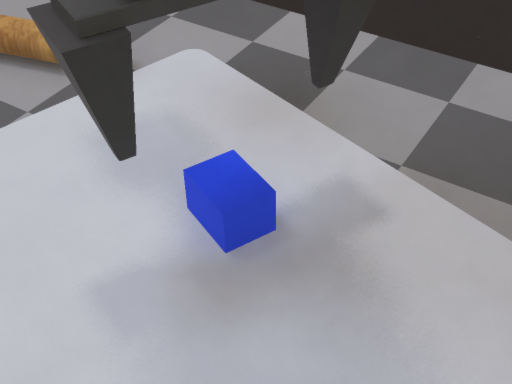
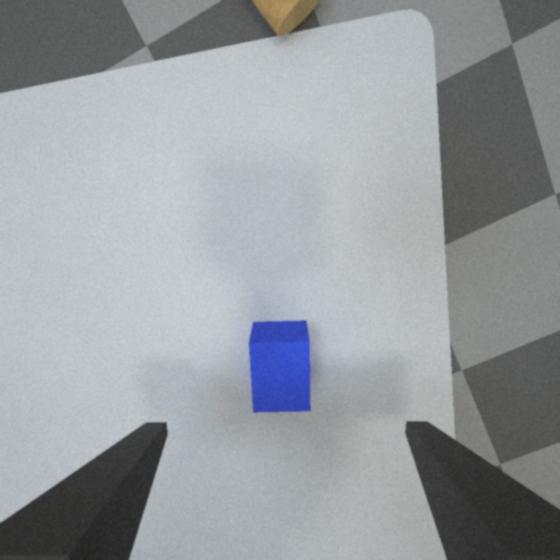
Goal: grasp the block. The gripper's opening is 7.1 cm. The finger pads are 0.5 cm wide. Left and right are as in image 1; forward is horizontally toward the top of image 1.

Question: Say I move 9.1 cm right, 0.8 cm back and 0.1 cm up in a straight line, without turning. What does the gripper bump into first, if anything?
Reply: Nothing
